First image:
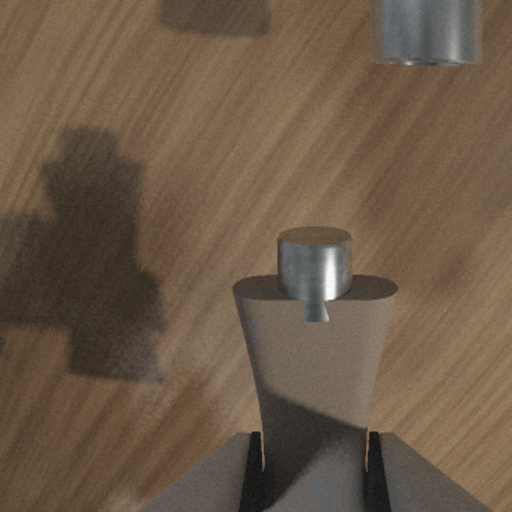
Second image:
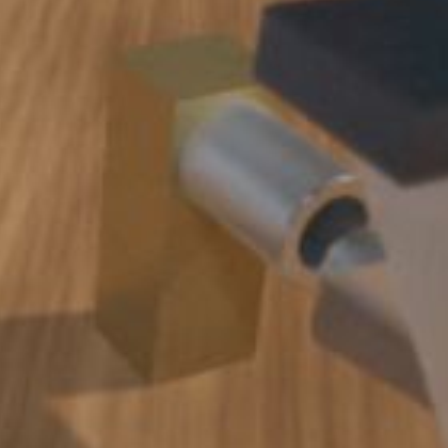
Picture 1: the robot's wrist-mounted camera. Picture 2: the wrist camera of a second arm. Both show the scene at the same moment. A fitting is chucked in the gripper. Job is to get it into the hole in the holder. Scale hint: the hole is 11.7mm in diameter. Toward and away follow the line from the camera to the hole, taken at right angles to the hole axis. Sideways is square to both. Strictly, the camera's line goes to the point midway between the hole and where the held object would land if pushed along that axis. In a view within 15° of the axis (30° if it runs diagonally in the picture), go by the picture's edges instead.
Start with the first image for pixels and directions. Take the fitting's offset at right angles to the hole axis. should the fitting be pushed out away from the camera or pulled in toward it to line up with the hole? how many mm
pushed out away from the camera, 14 mm

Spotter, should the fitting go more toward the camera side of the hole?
No

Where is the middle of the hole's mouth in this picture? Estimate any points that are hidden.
(425, 63)

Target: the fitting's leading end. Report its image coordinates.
(314, 235)

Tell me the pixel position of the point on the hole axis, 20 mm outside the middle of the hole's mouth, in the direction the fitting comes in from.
(422, 191)

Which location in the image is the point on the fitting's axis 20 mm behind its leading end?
(314, 365)

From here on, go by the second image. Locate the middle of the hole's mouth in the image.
(333, 234)

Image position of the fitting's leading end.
(353, 264)

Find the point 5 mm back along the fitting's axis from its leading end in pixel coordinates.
(379, 284)

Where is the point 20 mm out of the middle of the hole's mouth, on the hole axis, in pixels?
(426, 306)

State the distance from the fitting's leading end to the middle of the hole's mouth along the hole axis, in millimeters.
24

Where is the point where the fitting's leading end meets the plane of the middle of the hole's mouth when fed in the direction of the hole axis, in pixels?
(240, 175)

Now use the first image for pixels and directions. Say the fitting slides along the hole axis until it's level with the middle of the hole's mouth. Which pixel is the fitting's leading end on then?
(314, 56)
